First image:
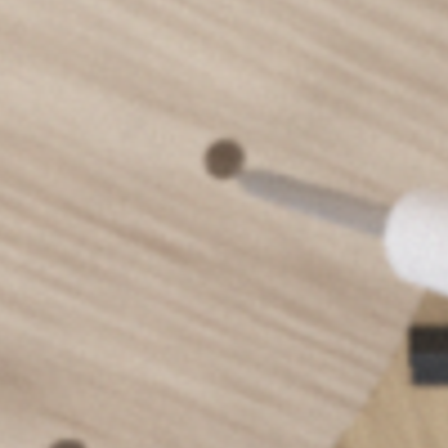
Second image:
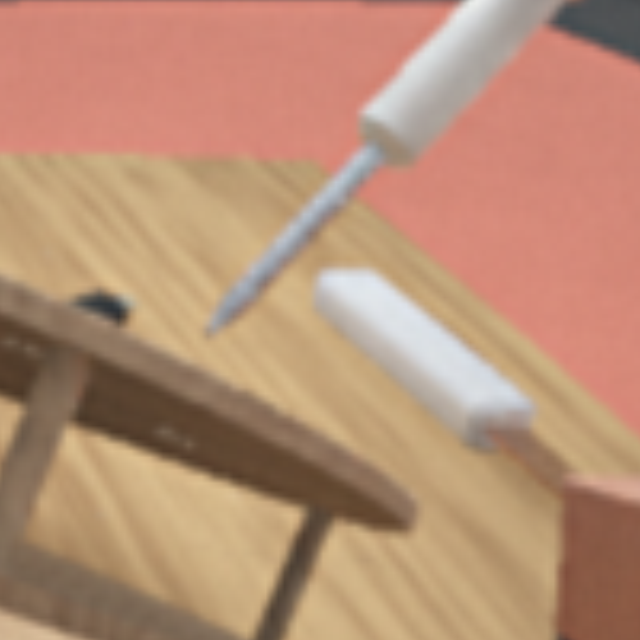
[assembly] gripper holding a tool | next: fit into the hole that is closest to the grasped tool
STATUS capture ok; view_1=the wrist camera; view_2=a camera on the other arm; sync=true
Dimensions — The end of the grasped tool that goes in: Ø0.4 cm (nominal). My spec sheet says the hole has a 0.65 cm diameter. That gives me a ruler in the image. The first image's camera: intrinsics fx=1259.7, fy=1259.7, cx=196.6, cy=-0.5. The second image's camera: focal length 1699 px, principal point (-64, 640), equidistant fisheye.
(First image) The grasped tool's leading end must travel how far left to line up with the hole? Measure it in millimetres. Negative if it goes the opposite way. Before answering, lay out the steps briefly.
Tip at (233, 175), hole at (224, 159)
Gap along the axis ≈ 11.5 mm
Pushed straight in, it lands at (219, 153)
Its miss has a component of 5.8 px left
Scale that way ≈ 6.63 px/mm
Offset = 5.8 / 6.63 = 0.9 mm
Answer: -0.9

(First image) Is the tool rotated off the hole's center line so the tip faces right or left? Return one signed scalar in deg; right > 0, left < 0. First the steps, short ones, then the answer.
Tip at (233, 175)
30 mm back along its center line: (363, 215)
If it were straight, that would be at (280, 246)
The difference has a component of 87.3 px right
At about 8.28 px/mm, that's 87.3 / 8.28 = 10.5 mm
Its rear end leans asin(10.5 / 30) = 20° that way, so its tip points left
Answer: -20

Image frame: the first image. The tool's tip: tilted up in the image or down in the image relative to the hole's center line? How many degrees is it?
5° down

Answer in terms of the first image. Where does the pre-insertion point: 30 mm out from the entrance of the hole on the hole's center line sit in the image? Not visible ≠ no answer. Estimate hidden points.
(266, 222)

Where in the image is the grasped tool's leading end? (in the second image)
(204, 337)

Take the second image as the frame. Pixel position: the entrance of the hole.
(181, 413)

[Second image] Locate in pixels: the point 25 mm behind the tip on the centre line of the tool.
(316, 216)

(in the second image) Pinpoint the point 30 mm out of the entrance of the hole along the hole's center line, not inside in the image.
(258, 221)

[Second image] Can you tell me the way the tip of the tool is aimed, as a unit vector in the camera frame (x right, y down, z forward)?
[-0.68, 0.73, 0.01]

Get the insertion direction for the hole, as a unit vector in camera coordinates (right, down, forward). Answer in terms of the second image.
[-0.38, 0.92, 0.10]

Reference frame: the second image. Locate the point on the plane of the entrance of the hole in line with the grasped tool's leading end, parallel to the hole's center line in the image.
(175, 410)

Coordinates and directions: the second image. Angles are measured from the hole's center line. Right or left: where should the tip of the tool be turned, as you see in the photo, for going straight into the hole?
right

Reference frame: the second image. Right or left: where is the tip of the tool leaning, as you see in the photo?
left
